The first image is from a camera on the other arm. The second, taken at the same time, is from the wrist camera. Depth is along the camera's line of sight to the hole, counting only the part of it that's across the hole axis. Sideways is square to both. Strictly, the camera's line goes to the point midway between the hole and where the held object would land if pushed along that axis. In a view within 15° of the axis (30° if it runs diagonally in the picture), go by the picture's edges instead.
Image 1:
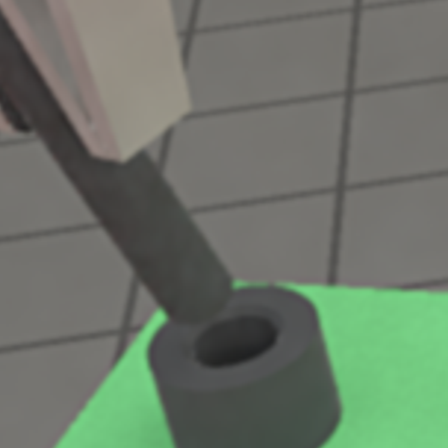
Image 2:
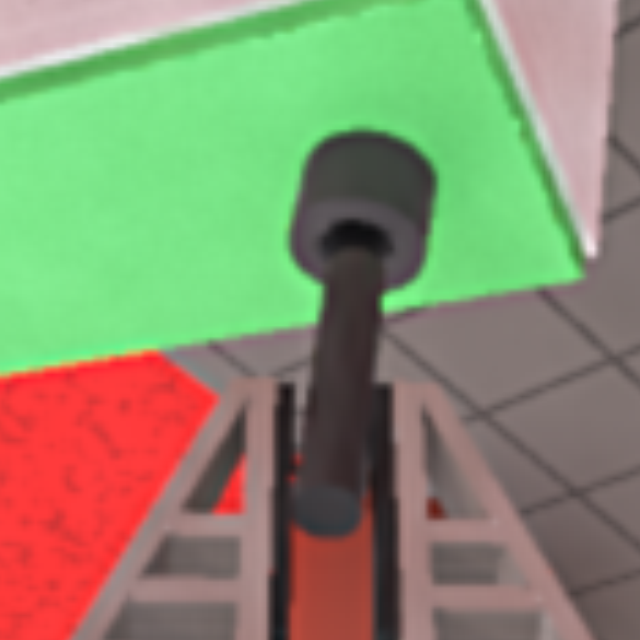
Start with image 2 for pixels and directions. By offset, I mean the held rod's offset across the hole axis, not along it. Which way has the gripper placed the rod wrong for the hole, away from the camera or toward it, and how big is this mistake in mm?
Toward the camera, 1.8 mm.
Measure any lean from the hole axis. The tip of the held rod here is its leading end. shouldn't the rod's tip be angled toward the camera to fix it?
yes
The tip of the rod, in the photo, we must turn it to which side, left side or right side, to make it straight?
right
